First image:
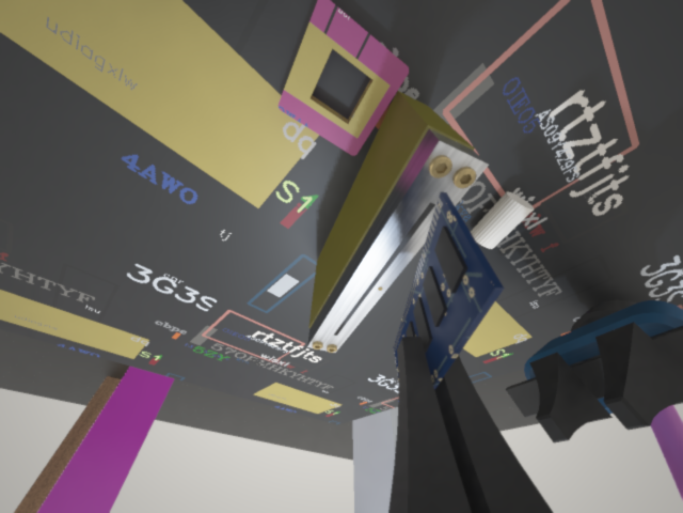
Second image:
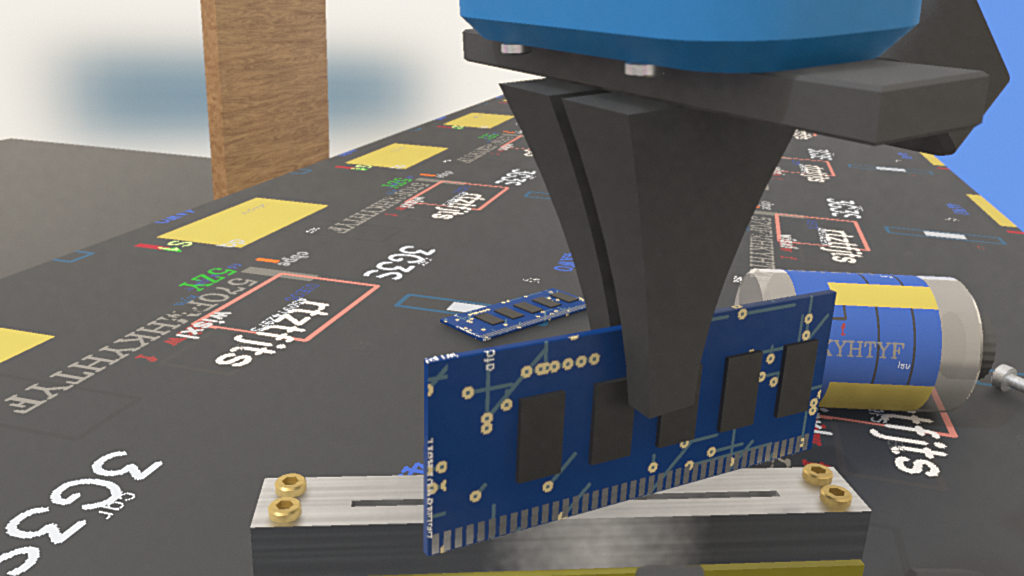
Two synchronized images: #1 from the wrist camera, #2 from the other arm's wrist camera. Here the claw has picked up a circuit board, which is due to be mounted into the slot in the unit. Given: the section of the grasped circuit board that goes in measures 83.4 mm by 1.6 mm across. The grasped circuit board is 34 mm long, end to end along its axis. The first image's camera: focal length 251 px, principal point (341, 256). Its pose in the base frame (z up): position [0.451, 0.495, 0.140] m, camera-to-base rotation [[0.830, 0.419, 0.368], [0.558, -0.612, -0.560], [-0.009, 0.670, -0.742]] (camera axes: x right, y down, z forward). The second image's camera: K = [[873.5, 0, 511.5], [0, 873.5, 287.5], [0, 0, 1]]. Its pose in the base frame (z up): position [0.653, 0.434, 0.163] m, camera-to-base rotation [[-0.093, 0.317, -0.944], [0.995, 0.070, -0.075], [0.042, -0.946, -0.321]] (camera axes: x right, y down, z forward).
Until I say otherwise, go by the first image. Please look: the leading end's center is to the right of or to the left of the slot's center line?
right
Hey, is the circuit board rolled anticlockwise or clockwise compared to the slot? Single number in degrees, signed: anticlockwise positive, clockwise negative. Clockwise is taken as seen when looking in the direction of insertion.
22
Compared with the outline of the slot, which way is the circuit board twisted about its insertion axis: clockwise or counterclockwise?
It's twisted counterclockwise.
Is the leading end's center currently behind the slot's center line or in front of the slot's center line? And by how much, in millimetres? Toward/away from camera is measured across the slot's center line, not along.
in front, 1.6 mm
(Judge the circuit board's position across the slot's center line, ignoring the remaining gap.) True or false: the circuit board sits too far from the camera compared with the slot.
False
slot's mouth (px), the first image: (371, 286)
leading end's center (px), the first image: (411, 292)
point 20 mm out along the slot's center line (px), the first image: (376, 328)
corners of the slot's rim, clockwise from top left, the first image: (427, 206), (433, 208), (338, 334), (334, 333)
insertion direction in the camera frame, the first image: [0.01, -0.67, 0.74]
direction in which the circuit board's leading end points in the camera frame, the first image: [0.01, -0.68, 0.74]
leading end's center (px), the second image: (639, 495)
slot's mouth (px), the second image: (571, 498)
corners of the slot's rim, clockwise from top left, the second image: (359, 500), (769, 490), (773, 496), (358, 506)
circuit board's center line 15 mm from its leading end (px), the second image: (646, 420)
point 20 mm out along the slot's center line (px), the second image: (578, 405)
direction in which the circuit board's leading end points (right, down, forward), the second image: [-0.03, 0.95, 0.32]
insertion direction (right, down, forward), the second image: [-0.04, 0.95, 0.32]
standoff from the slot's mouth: 7.5 mm
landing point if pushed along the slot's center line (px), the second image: (636, 530)
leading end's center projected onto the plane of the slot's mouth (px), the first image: (408, 277)
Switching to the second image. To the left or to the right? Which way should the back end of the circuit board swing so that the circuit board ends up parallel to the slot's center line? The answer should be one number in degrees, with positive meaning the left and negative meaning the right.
0
